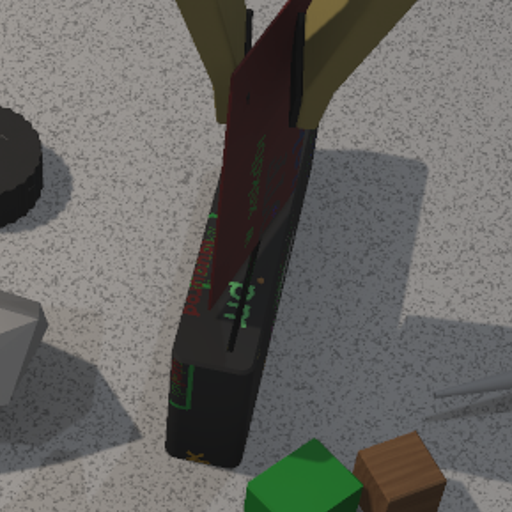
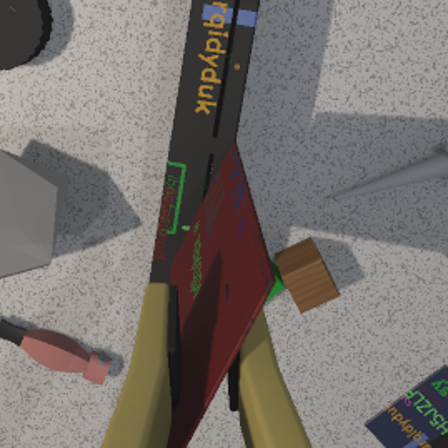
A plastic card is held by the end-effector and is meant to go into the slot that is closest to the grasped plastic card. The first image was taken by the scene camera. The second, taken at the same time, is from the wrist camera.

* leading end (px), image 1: (252, 248)
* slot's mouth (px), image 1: (247, 278)
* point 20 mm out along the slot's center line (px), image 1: (254, 230)
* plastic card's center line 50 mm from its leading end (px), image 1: (269, 118)
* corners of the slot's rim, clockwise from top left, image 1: (262, 209), (268, 211), (233, 351), (226, 350)
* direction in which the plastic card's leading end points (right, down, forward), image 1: [-0.05, 0.48, 0.88]
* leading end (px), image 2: (202, 203)
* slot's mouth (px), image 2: (200, 222)
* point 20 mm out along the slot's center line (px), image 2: (201, 251)
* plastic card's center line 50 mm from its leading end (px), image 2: (206, 285)
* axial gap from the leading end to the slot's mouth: 3 mm
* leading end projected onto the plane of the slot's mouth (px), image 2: (202, 200)
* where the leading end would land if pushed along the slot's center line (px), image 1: (251, 255)
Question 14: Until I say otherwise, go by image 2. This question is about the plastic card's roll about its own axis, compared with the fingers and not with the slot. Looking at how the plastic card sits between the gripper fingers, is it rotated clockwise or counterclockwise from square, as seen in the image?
Clockwise
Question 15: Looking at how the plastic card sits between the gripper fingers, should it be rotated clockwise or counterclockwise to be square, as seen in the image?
Counterclockwise
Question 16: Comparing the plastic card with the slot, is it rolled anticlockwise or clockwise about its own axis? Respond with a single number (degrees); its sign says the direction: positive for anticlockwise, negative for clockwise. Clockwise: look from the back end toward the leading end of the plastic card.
-17
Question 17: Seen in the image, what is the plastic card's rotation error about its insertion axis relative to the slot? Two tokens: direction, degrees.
clockwise 17
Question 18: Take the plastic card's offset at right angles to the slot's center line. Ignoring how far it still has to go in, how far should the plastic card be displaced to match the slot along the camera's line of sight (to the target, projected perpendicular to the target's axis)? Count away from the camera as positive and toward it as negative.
+9 mm
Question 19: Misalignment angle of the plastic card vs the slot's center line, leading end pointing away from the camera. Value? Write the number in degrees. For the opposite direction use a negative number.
0
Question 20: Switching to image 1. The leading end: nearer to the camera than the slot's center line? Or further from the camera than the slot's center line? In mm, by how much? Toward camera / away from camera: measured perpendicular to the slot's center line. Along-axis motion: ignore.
further, 9 mm
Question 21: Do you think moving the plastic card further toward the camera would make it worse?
No
